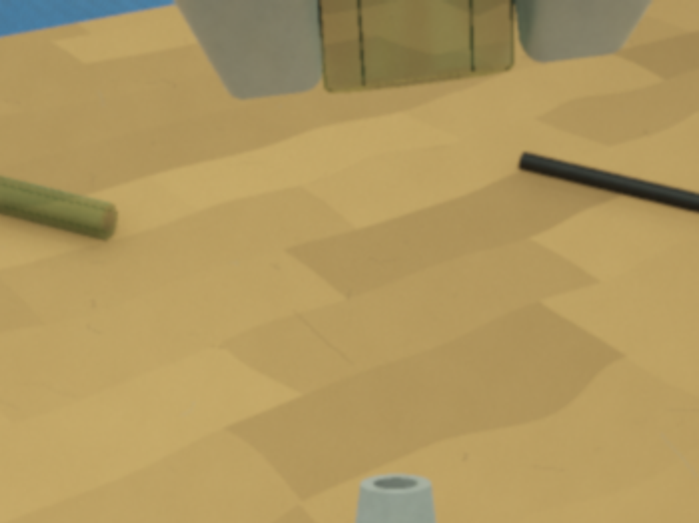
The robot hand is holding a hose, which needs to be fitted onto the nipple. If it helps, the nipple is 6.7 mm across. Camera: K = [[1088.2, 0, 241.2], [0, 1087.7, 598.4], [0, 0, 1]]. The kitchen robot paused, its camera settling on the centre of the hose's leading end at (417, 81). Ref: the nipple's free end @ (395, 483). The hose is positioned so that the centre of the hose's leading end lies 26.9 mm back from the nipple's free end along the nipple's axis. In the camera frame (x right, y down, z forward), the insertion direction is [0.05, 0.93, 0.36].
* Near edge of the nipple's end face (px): (395, 492)
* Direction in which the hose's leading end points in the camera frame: [0.11, 0.92, 0.38]
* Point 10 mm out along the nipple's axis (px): (396, 346)
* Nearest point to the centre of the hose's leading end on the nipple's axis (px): (397, 83)
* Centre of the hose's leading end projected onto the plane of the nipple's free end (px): (413, 485)

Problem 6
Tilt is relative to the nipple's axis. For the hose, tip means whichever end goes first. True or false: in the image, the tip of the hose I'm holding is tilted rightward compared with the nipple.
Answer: True

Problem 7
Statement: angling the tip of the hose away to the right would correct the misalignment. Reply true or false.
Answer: false

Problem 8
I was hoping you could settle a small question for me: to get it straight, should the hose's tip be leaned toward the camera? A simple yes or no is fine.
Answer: Yes
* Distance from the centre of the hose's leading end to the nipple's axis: 0.0014 m
